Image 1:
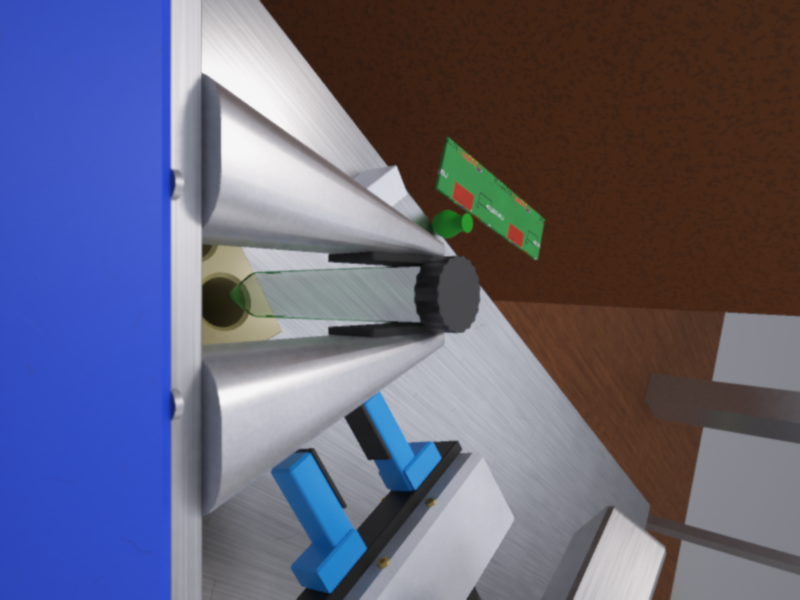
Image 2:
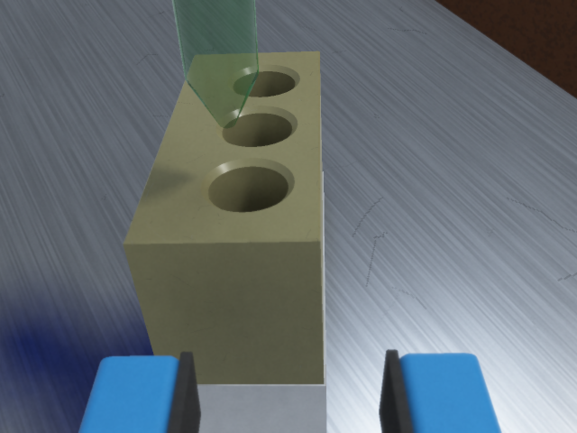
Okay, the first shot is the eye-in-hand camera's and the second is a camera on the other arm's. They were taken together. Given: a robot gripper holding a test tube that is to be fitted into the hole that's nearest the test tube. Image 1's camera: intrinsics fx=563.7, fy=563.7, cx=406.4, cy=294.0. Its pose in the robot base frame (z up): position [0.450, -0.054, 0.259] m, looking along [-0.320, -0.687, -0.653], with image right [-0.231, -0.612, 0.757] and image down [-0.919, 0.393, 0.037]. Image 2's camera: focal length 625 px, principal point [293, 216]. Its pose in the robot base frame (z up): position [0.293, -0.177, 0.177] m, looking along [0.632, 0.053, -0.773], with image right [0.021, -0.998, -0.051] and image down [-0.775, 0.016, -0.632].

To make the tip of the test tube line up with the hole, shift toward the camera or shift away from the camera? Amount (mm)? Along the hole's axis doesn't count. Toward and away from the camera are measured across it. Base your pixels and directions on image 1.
Away, 3.5 mm

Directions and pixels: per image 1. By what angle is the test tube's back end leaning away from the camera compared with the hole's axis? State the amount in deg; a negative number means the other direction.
+4

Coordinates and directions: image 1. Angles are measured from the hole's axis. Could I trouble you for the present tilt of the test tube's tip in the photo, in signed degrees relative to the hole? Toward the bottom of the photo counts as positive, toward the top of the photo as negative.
-11°
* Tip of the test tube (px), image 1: [234, 294]
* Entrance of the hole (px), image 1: [223, 301]
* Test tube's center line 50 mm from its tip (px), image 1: [332, 294]
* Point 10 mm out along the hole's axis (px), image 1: [236, 297]
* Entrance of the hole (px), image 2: [247, 183]
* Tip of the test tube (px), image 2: [227, 122]
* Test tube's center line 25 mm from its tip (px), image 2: [216, 26]
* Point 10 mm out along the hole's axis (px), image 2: [243, 148]
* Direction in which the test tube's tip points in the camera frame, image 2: [0.00, 0.65, 0.76]
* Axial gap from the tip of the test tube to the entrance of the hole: 16.0 mm
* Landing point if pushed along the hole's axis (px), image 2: [234, 180]
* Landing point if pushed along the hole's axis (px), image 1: [214, 301]

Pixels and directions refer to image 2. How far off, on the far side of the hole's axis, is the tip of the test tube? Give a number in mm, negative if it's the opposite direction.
+2.0

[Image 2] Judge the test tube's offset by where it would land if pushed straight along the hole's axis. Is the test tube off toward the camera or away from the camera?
away from the camera
